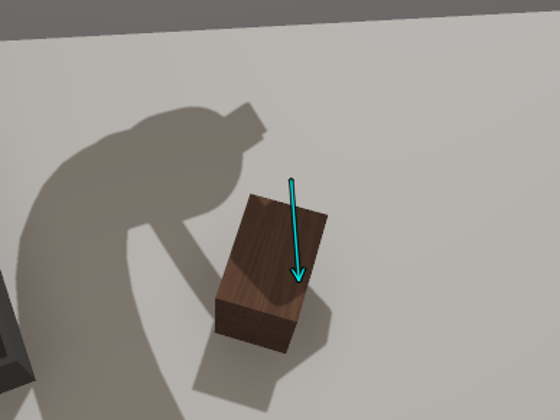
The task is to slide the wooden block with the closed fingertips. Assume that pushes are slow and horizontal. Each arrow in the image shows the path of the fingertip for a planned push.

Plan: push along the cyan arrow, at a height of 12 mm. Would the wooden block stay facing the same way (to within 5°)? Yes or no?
No
